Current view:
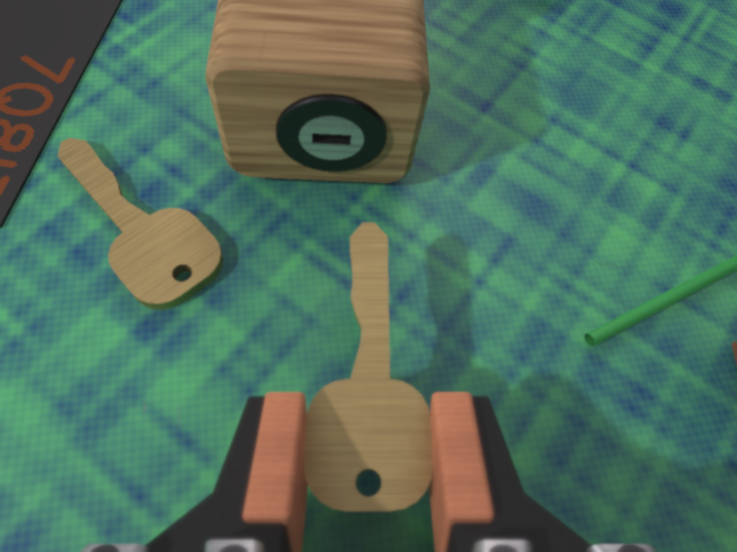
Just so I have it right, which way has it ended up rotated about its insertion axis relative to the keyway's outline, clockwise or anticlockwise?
Anticlockwise

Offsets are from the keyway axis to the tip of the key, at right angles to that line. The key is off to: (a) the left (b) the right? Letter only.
b

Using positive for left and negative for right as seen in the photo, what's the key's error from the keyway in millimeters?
-7.4 mm

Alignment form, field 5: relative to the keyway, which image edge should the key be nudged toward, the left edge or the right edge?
Left edge

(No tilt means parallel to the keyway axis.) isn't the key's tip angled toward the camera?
yes

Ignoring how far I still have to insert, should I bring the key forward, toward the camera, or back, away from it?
I should bring it forward.

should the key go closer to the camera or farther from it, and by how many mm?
closer to the camera, 1.2 mm

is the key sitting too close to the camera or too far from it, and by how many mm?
too far from the camera, 1.2 mm
